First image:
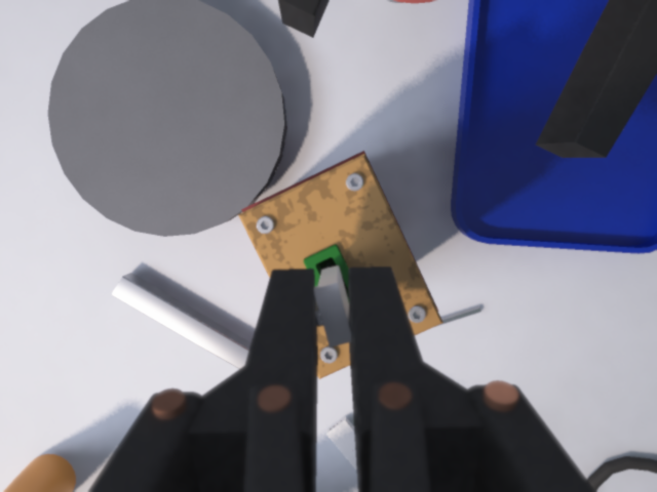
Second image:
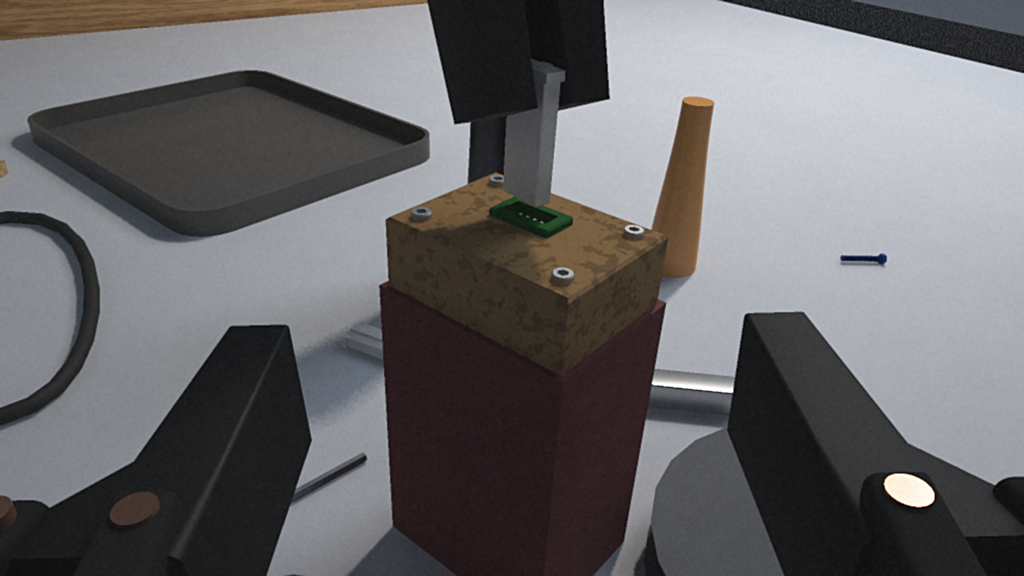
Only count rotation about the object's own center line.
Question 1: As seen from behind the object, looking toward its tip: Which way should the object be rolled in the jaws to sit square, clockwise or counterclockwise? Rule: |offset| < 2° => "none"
Clockwise

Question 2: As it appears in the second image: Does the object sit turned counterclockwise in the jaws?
Yes

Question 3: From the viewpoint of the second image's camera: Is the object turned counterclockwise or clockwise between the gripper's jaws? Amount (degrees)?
Counterclockwise, 13°

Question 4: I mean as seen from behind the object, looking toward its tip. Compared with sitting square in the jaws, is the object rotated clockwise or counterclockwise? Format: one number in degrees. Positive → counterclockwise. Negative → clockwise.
13
